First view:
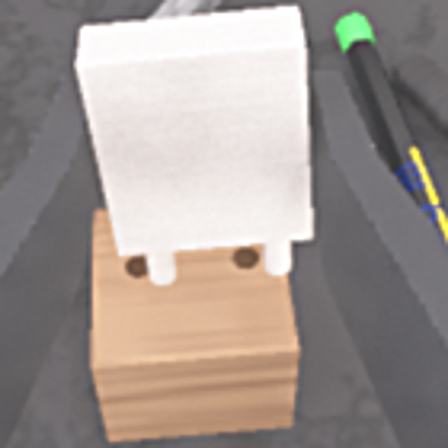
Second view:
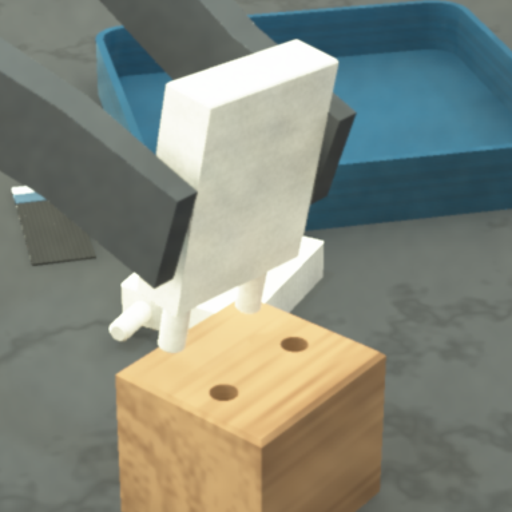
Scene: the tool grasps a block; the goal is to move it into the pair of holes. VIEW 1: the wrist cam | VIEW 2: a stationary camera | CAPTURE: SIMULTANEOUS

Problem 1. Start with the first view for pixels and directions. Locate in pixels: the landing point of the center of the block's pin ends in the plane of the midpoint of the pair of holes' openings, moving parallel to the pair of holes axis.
(220, 295)

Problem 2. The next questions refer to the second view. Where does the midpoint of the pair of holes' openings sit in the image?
(260, 367)

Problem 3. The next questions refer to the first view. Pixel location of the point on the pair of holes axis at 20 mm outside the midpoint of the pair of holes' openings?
(188, 204)

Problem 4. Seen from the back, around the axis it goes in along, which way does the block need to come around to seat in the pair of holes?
Counterclockwise

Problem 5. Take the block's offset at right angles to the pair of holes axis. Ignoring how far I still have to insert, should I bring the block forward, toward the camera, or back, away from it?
I should bring it back.

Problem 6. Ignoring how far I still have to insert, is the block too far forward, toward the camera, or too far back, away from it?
It's too far forward.

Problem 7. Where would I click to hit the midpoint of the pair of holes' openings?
(192, 261)

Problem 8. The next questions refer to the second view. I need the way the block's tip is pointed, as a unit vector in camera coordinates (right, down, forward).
[-0.14, 0.87, 0.47]

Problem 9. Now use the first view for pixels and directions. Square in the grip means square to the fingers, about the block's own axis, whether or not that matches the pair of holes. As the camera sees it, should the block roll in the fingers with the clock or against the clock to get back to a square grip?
with the clock

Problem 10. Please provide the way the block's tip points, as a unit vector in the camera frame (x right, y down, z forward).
[0.10, 0.80, 0.60]

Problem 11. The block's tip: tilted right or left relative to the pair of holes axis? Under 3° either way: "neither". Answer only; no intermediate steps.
right

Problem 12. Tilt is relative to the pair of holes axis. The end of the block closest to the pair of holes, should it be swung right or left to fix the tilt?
It should be swung left.

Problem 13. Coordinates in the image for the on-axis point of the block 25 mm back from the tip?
(208, 179)

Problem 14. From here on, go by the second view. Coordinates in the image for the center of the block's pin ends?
(210, 327)

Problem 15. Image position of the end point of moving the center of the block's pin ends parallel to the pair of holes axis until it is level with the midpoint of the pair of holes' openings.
(210, 364)

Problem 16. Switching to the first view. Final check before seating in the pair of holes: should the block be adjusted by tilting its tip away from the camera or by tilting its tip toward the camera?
It should be adjusted by tilting its tip 8.5° away from the camera.

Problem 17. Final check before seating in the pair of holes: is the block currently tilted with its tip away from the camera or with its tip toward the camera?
It is tilted with its tip 8.5° toward the camera.

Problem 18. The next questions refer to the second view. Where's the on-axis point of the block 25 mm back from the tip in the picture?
(229, 221)

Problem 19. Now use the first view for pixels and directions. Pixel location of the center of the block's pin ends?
(220, 271)

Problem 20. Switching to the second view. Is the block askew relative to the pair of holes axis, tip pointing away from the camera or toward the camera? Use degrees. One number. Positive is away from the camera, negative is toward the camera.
+2.8

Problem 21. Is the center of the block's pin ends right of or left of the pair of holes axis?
left

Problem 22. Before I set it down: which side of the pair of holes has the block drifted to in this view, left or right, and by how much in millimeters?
Left, 9.9 millimeters
